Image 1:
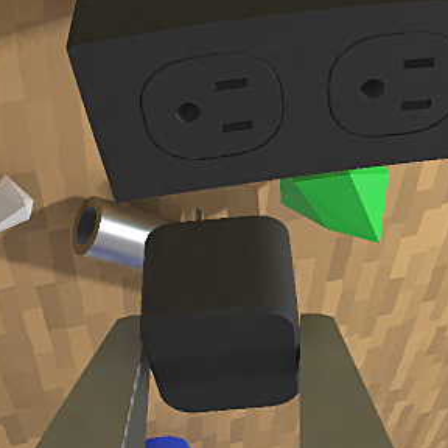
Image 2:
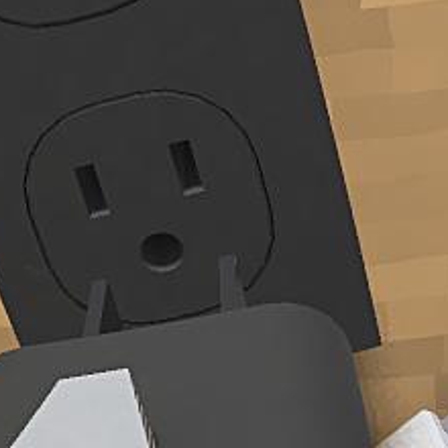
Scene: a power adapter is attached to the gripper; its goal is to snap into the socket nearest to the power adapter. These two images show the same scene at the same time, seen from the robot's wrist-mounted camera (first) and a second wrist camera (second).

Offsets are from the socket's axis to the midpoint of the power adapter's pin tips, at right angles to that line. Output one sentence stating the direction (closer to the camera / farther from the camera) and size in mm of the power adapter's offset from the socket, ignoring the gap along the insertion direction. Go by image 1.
The power adapter is 4 mm farther from the camera.

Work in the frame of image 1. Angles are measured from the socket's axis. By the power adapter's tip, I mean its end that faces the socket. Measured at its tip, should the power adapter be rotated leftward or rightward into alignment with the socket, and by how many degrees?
Leftward, 2.4°

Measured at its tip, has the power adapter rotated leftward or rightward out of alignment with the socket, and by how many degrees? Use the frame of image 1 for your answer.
Rightward, 2.4°

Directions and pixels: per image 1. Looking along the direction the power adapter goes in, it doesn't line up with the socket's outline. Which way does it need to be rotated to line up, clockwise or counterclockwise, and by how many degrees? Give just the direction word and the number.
counterclockwise 2.0

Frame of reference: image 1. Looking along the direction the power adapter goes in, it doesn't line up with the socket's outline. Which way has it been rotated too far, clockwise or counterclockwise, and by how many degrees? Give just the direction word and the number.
clockwise 2.0
